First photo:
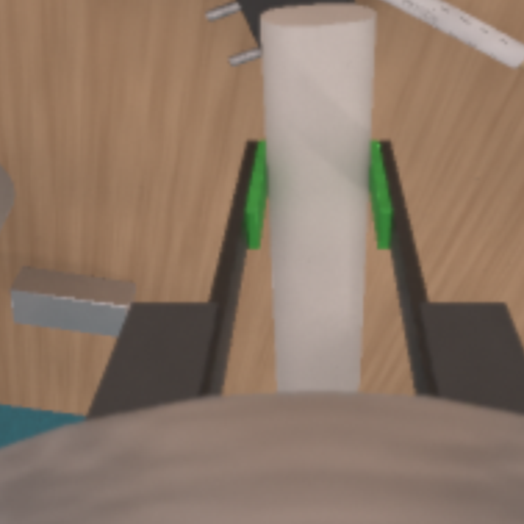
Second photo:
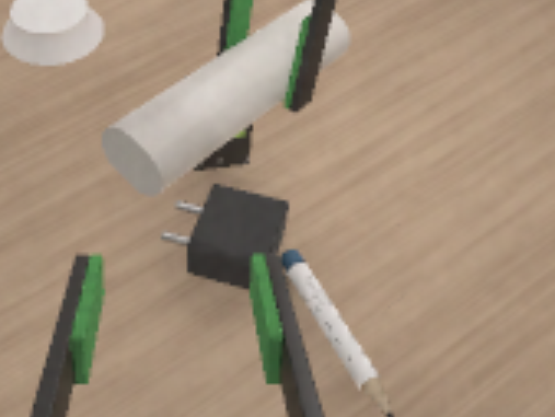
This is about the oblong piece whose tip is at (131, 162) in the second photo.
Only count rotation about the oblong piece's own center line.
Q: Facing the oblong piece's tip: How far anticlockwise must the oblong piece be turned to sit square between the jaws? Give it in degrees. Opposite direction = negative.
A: +20

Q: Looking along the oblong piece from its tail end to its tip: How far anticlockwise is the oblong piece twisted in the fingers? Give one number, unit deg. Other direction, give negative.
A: +20
